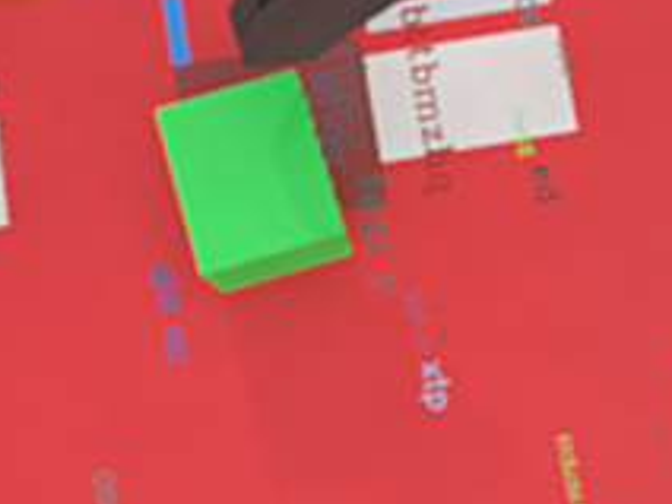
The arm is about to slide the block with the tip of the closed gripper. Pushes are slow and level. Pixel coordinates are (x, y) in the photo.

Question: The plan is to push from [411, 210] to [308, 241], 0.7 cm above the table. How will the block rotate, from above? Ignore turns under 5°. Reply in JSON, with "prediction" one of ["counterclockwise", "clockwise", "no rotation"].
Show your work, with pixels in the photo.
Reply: In the photo, it goes mostly left.
The center of mass is at [258, 184]. Projected to the push's height, it's at [262, 192].
The push's line passes below the center of mass.
Pushing left, below the center of mass, turns it clockwise.
Answer: {"prediction": "clockwise"}
